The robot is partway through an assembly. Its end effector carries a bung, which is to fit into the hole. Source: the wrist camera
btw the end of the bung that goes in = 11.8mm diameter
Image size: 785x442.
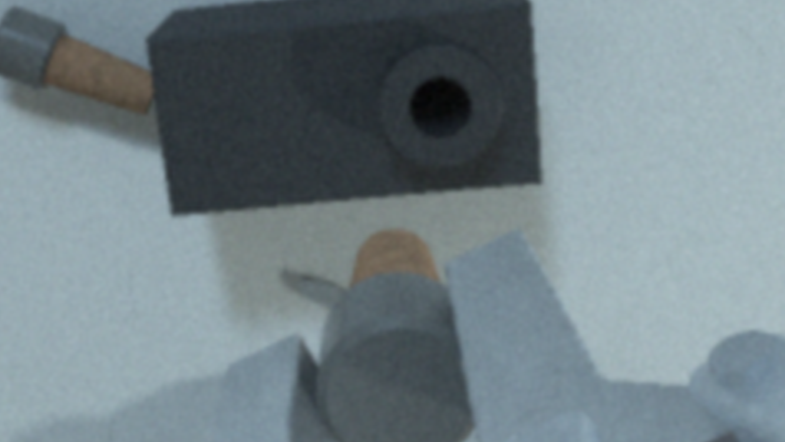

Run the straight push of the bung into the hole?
Not yet. Move the bung 11 mm right. Then guide it straight in.
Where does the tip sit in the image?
(394, 265)
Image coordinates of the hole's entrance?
(440, 107)
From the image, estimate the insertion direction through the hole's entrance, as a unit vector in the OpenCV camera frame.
[0.02, -0.38, 0.93]
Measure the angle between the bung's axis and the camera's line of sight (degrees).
19.8°
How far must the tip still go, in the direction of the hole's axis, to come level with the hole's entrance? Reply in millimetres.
Hard to tell from nearly end-on: probably 69 to 94 mm. A side view would help.
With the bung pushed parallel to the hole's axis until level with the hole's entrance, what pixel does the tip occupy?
(384, 107)
